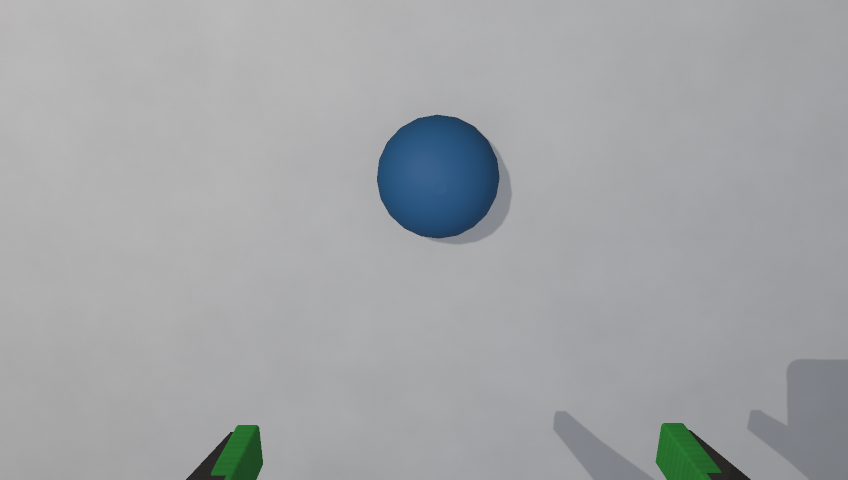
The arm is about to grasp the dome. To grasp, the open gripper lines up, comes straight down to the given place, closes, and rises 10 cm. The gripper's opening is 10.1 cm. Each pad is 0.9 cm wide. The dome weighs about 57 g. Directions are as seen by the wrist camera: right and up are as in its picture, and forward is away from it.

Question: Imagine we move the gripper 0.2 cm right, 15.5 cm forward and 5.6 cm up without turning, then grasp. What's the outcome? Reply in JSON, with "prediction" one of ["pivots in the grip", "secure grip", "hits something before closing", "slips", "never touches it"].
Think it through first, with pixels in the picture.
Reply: Open fingertips: [355, 232] and [532, 231]
Their height above the table: 1.7 cm
Way in: clear.
The fingers overlap it by 1.0 cm from their tips.
They meet a corner or a slope.
That's too steep for friction to hold.
Answer: {"prediction": "slips"}

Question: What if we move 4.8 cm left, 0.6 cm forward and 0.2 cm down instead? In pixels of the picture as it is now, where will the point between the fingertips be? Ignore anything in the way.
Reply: [279, 440]

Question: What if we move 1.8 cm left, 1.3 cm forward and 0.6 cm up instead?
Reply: [391, 401]

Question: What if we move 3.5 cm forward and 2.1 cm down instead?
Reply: [452, 463]
